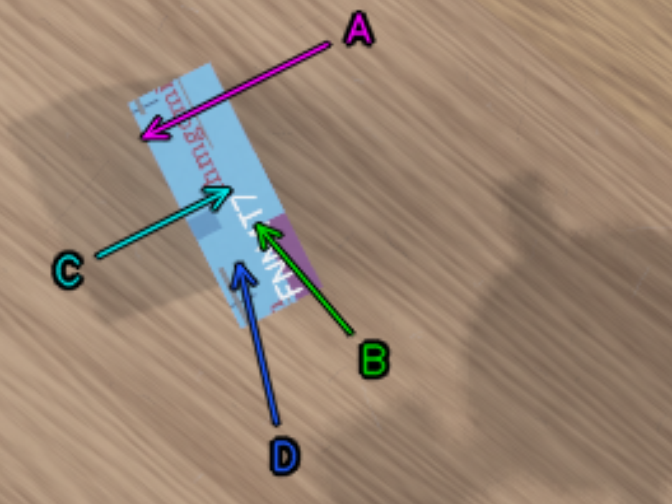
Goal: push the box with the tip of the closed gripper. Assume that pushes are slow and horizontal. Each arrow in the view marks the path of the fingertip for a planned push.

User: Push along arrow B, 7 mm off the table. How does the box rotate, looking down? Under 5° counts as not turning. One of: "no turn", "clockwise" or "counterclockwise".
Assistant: no turn
